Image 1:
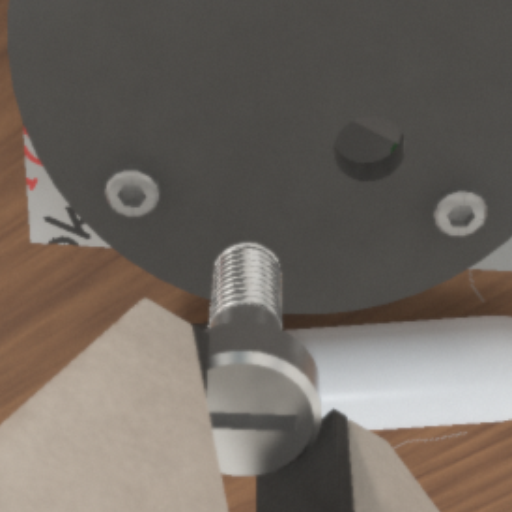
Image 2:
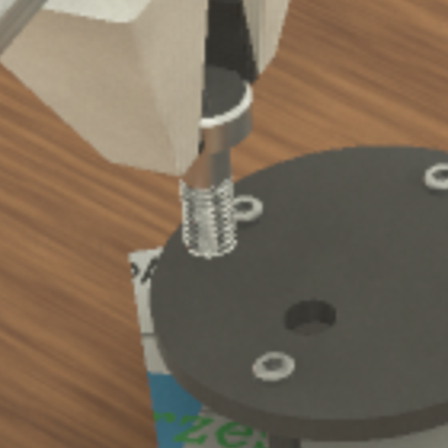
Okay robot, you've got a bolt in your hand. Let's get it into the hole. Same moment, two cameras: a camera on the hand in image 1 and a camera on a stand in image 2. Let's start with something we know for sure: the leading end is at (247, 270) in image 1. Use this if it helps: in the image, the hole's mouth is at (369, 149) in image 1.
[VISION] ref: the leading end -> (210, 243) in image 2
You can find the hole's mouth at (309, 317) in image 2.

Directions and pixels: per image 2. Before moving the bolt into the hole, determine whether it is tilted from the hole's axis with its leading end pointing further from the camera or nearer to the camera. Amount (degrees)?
1° nearer
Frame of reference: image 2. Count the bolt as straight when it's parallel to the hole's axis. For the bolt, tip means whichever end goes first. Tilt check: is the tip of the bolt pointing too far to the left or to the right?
left
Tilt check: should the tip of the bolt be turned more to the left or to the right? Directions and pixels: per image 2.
right
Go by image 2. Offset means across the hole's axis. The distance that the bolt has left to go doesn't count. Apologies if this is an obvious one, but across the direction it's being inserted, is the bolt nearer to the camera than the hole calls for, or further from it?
further
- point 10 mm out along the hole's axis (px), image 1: (375, 194)
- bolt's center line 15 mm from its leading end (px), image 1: (245, 342)
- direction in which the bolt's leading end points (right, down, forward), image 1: [0.00, -0.58, 0.82]
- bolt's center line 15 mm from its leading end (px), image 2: (205, 164)
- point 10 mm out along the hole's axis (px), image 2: (303, 266)
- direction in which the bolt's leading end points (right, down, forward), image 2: [-0.01, 0.81, 0.59]
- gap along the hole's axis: 7 mm
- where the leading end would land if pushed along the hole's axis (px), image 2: (215, 277)
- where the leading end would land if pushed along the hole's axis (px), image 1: (248, 239)
